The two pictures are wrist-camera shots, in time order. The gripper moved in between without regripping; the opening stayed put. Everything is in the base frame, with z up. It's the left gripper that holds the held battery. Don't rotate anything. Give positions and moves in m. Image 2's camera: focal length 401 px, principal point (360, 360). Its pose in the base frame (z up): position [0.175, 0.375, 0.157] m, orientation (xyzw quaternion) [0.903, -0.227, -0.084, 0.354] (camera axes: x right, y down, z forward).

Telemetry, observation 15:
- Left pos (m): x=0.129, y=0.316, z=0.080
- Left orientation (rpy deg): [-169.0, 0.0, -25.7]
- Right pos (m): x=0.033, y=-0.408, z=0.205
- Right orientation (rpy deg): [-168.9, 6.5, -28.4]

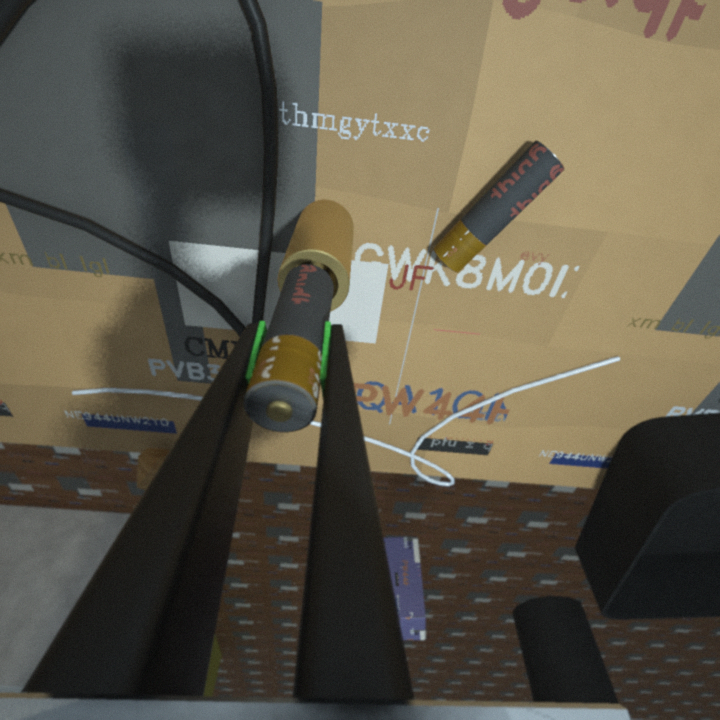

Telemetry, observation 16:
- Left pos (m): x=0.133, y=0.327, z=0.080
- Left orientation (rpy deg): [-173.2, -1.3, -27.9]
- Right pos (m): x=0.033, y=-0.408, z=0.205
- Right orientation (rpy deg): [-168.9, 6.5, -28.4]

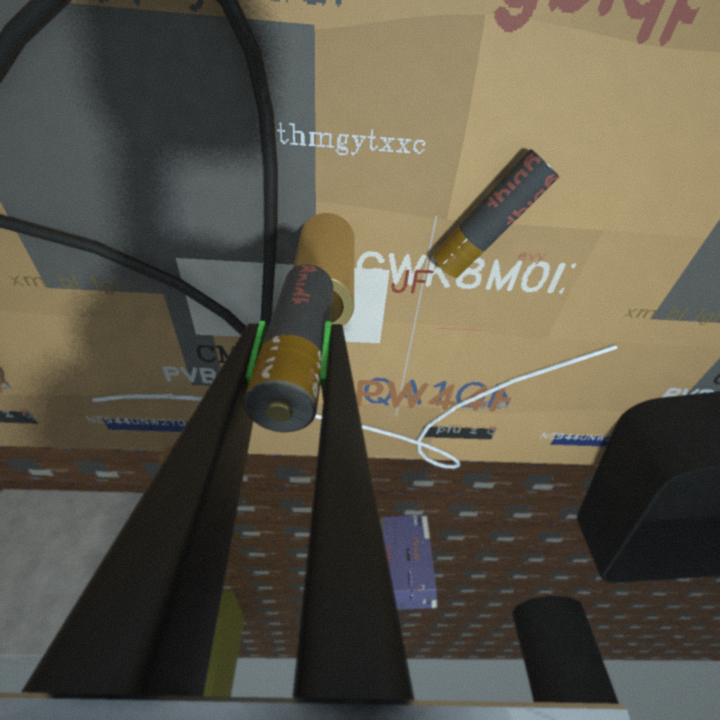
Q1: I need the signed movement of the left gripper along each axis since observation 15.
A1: x=0.004, y=0.011, z=0.000

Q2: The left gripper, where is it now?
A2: x=0.133, y=0.327, z=0.080
